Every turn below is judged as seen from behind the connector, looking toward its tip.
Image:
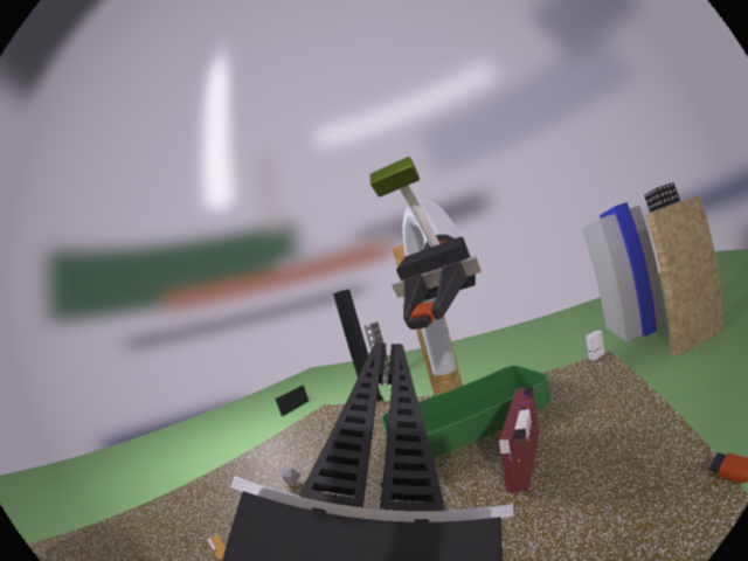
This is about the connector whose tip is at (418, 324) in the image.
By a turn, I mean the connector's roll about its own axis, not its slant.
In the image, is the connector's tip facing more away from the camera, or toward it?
toward

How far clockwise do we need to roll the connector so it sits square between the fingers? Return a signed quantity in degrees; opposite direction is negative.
5
